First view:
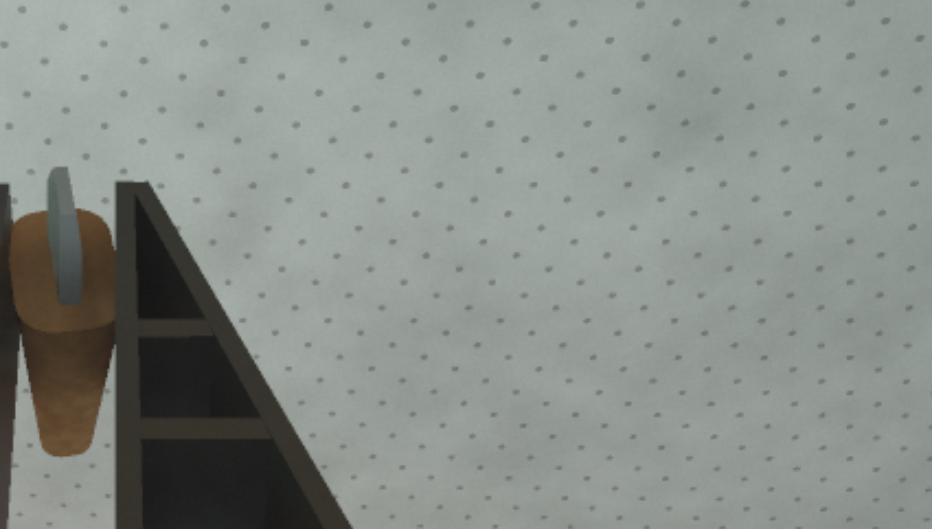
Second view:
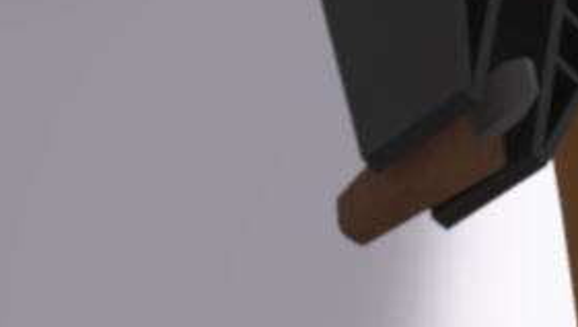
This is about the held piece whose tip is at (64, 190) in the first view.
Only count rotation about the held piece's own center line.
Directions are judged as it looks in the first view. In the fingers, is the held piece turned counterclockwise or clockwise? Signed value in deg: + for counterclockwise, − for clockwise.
9.0
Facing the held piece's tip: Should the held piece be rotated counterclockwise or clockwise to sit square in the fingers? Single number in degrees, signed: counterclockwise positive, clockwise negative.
-9.0
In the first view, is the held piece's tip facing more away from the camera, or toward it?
toward
